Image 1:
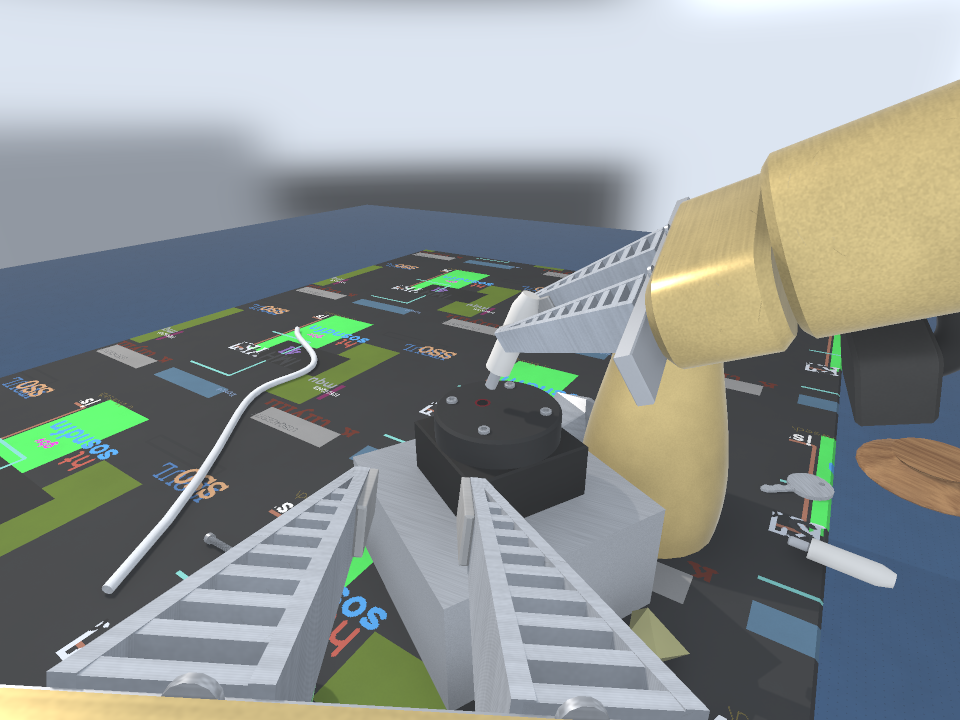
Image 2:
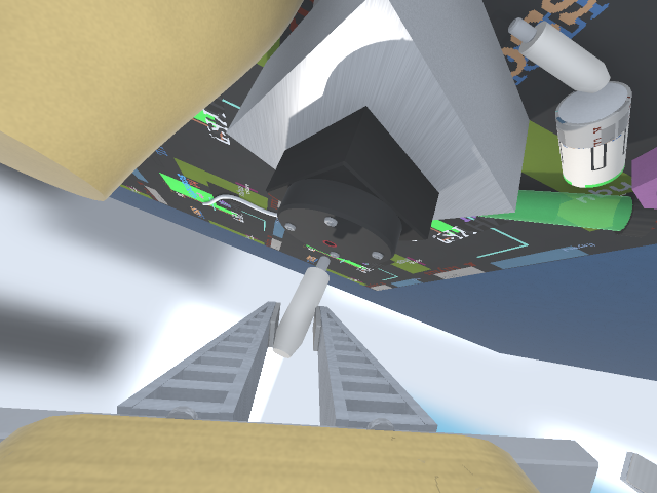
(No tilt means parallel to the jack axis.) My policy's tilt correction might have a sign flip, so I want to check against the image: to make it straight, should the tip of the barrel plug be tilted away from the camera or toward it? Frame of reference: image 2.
The tip should be tilted toward the camera.
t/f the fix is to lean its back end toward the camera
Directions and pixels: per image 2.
false
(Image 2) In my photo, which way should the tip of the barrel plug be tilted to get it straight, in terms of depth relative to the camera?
Toward the camera
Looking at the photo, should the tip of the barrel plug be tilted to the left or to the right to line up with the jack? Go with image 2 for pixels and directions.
To the left.
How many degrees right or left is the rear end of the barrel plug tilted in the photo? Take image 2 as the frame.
4° left.
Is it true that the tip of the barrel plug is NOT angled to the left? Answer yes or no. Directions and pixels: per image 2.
yes
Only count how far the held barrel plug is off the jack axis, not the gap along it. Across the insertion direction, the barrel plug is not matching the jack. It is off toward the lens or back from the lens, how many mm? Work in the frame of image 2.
Toward the lens, 4 mm.
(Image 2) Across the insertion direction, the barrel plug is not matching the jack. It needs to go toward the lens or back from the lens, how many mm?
Back from the lens, 4 mm.
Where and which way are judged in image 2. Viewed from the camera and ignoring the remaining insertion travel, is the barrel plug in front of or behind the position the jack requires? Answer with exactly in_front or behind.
in_front
